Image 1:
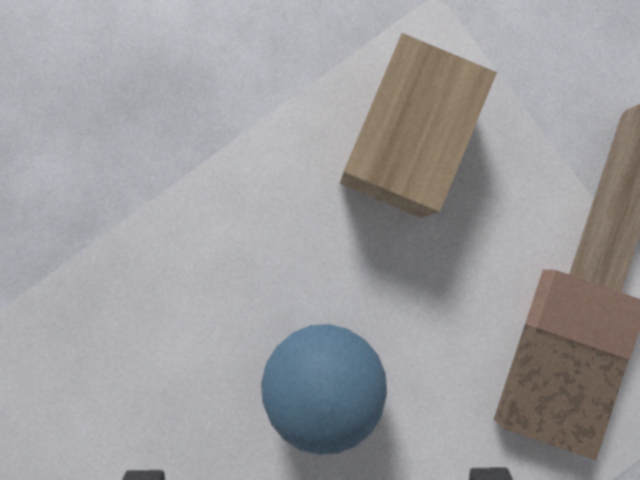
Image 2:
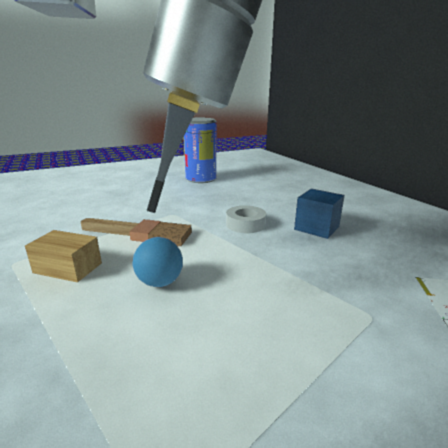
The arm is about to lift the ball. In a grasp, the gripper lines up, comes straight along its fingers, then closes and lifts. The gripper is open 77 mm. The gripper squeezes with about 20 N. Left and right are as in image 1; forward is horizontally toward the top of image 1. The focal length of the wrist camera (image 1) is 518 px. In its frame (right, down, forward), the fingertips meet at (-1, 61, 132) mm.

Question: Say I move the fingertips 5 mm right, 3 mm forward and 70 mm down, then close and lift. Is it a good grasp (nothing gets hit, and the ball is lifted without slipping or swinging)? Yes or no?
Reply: Yes

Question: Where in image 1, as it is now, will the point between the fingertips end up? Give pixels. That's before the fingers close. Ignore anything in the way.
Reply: (330, 393)

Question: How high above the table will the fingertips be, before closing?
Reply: 30 mm

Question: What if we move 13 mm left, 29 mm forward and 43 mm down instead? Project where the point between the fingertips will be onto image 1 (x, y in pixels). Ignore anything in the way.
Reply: (278, 338)

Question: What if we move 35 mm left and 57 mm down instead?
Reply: (220, 411)
